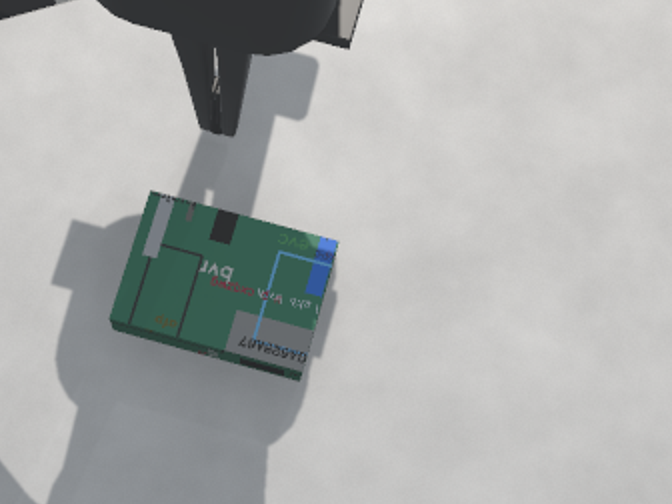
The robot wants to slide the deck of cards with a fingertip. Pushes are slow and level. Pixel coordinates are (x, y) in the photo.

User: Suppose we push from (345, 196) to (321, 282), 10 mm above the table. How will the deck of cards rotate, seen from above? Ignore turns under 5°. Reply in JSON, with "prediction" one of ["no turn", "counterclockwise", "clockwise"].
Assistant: {"prediction": "clockwise"}
